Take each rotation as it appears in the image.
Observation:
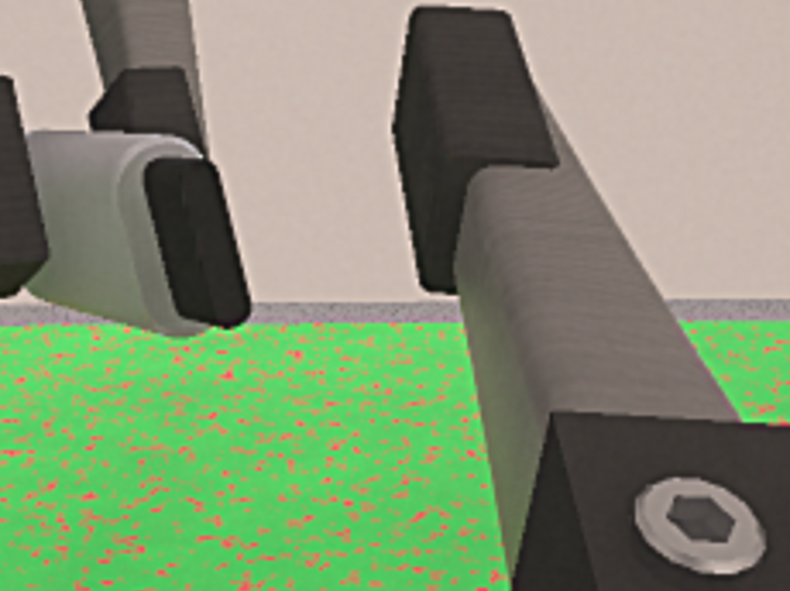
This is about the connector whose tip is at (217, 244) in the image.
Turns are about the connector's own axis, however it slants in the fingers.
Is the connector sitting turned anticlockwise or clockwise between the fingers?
anticlockwise
